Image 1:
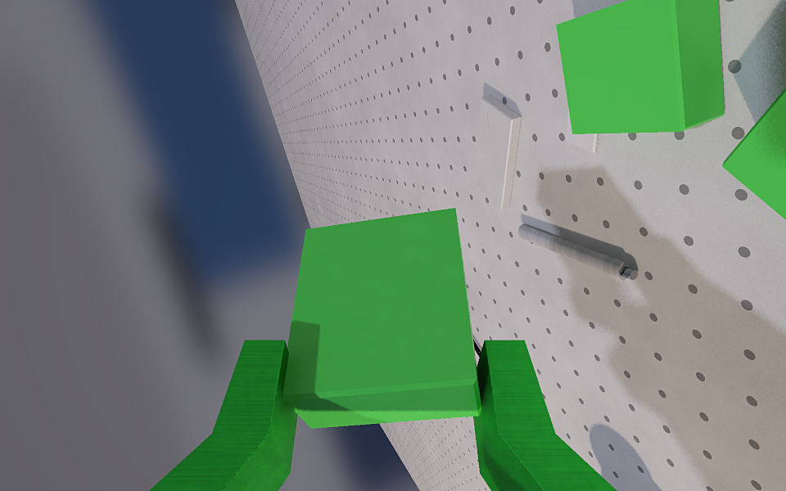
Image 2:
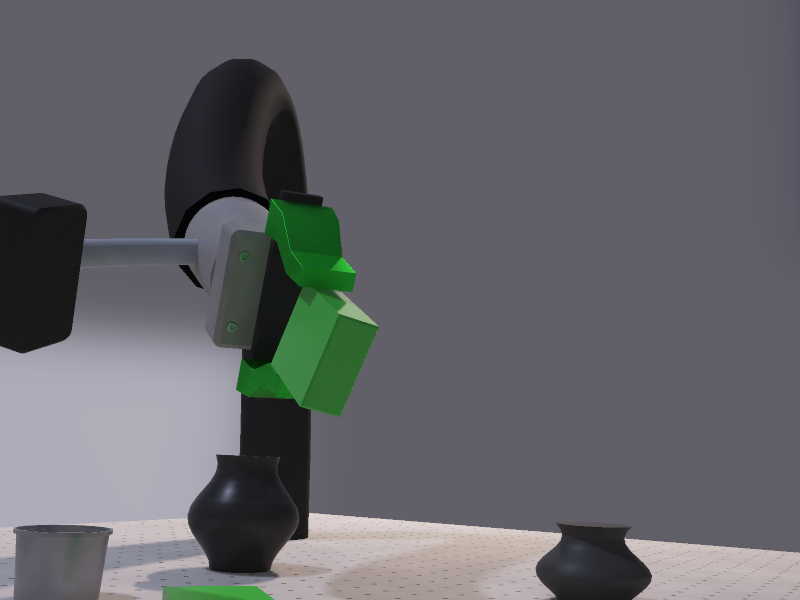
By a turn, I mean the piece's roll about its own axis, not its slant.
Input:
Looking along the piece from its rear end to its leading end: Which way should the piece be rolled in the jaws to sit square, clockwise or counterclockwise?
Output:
Clockwise

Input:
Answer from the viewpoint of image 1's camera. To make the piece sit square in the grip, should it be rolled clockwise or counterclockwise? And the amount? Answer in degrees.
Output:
Clockwise, 12 deg

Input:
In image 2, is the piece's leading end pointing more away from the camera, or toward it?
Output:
Toward
